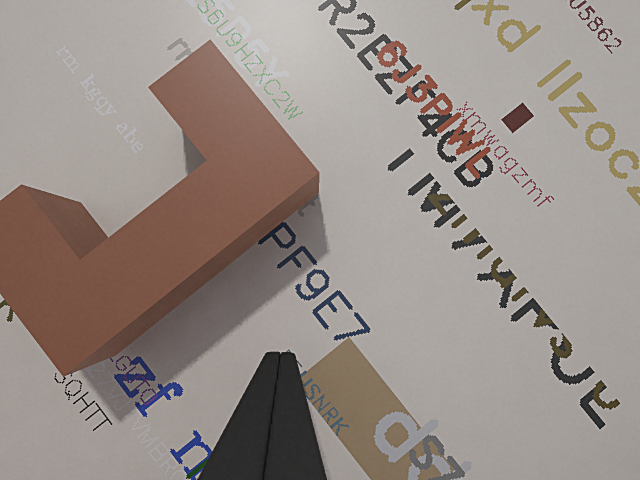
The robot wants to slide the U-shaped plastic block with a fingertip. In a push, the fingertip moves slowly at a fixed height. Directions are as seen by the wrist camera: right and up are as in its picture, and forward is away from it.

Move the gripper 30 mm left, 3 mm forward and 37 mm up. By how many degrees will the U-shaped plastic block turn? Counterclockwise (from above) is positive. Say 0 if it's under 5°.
0

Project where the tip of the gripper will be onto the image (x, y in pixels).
(184, 240)

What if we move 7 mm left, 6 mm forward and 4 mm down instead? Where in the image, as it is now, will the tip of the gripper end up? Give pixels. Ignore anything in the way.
(260, 370)

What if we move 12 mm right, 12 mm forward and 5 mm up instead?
(319, 337)

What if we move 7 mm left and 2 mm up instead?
(258, 357)

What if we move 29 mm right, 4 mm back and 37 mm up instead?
(378, 238)

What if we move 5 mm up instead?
(280, 347)

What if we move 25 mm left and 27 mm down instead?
(199, 453)
